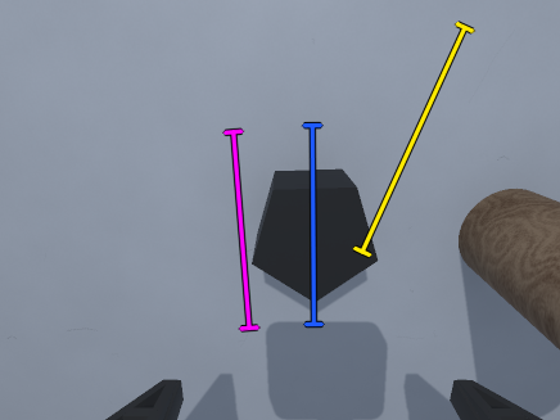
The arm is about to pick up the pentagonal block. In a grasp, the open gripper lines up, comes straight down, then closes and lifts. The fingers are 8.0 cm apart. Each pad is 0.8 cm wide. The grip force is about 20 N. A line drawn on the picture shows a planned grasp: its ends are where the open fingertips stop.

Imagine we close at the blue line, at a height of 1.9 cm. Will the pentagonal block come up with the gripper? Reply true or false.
true
